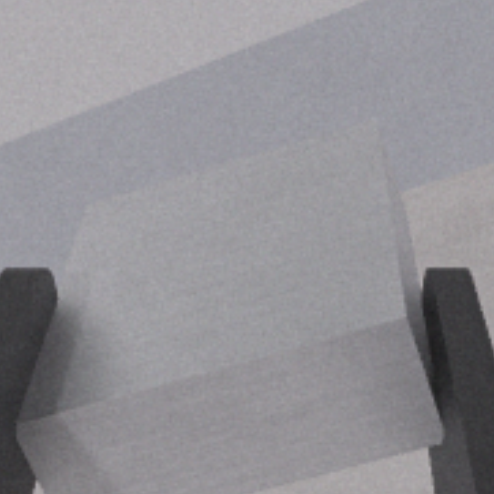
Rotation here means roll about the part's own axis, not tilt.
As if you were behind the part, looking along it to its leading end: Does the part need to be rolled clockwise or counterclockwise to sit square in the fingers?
Clockwise
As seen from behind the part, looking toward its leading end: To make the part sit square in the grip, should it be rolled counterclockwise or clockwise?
Clockwise
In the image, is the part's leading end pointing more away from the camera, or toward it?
Away
